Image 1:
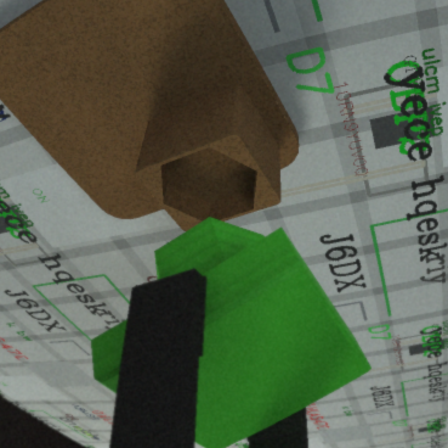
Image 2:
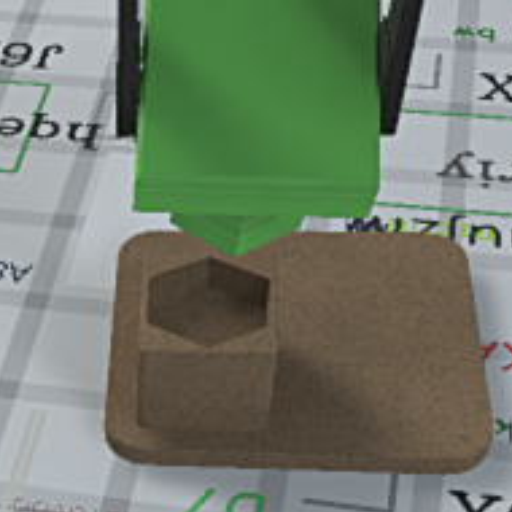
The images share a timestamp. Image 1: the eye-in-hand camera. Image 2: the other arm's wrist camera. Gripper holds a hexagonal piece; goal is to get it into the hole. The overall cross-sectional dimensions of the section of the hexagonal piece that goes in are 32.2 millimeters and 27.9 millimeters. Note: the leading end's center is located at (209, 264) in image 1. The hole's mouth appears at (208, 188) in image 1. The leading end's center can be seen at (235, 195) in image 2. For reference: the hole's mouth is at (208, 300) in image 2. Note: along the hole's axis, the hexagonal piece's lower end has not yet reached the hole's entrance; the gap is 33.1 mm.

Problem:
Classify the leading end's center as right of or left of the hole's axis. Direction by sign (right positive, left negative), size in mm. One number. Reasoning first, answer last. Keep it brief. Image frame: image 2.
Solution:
Leading end at (235, 195), hole at (208, 300)
Gap along the axis ≈ 33.1 mm
Pushed straight in, it lands at (223, 315)
Its miss has a component of 16.0 px right
Scale that way ≈ 4.26 px/mm
Offset = 16.0 / 4.26 = 3.8 mm
=> +3.8

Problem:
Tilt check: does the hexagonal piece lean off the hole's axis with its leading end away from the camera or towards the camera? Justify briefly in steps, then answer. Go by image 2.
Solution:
If it were straight, the hexagonal piece would be seen about 55° from end-on
It's seen about 35° from end-on
Its tail end leans 55 - 35 = 20° towards the camera, so its leading end points away from the camera
=> away

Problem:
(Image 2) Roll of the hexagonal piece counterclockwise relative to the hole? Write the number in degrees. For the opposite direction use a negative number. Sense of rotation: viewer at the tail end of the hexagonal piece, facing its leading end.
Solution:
0

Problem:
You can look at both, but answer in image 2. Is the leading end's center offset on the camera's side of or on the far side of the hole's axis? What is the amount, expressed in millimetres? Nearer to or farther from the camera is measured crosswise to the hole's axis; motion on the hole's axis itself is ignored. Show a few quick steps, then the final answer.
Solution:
Image 2: leading end at (235, 195), hole at (208, 300)
Image 1: leading end at (209, 264), hole at (208, 188)
Let g be the gap along the axis, d the offset away from image 2's camera, and s the offset to the right in image 2
s ≈ 3.8 mm
In image 2 it looks 22.4 mm out along the axis: 0.77 g + 0.64 d = 22.4
In image 1 it looks 2.3 mm across the axis (right is positive): -0.86 d - 0.51 s = 2.3
Solving: g = 33.2 mm, d = -4.9 mm
=> camera's side, 4.9 mm

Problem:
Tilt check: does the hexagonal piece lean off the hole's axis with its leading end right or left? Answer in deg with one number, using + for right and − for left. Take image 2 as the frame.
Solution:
-3

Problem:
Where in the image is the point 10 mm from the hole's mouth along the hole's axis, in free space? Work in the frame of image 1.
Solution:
(206, 212)

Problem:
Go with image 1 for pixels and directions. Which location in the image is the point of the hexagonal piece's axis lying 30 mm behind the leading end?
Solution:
(239, 352)

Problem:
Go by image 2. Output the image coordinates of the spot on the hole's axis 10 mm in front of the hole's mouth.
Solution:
(212, 266)

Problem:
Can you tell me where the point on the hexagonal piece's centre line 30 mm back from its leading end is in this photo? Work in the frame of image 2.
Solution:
(254, 105)

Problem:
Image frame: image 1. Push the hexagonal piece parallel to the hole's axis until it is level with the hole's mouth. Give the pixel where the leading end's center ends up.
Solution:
(217, 175)
